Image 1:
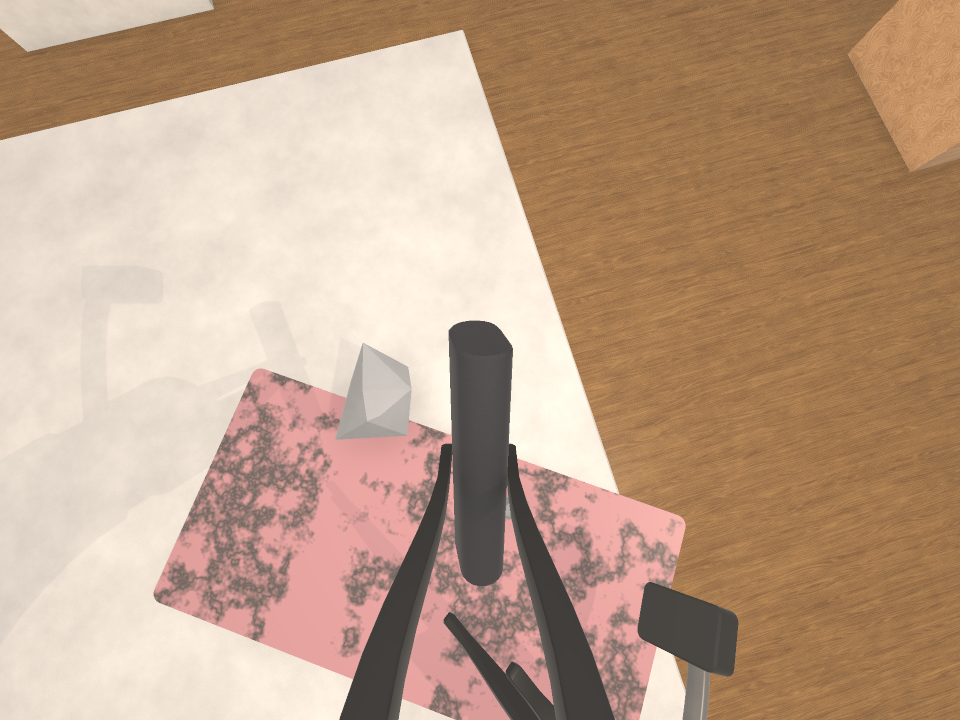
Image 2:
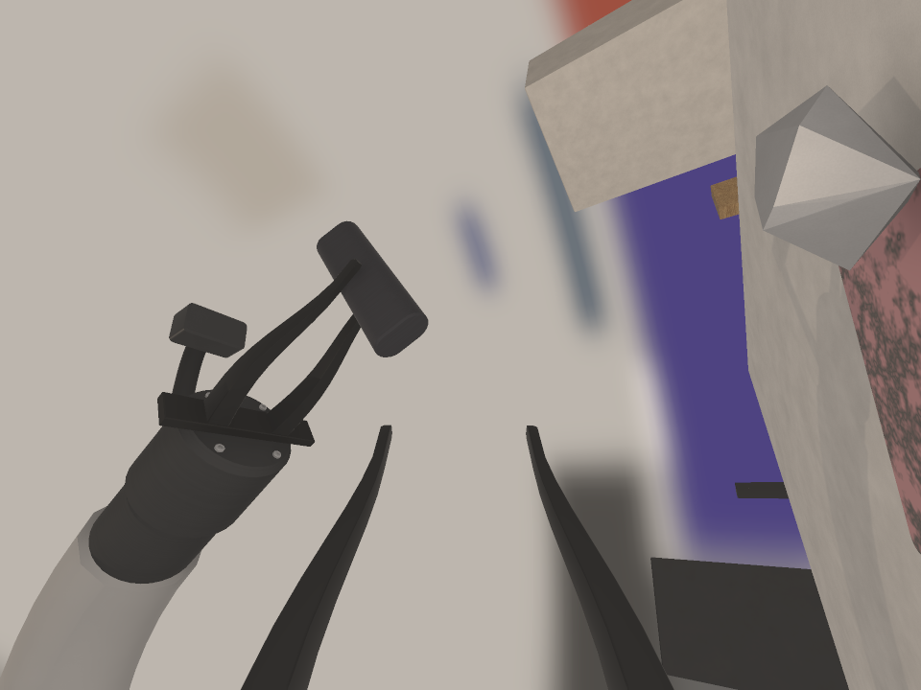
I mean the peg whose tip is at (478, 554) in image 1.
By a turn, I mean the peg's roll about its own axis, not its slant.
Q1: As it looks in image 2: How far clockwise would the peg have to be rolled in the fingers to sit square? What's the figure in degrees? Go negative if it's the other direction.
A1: -13
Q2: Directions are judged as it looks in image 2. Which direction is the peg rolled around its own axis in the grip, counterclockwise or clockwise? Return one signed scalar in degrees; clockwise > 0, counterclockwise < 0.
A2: 13
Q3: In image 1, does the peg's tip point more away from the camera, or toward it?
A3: away
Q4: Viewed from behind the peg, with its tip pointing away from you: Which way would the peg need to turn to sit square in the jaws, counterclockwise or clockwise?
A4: clockwise
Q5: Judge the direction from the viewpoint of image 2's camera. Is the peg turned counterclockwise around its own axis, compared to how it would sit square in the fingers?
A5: no
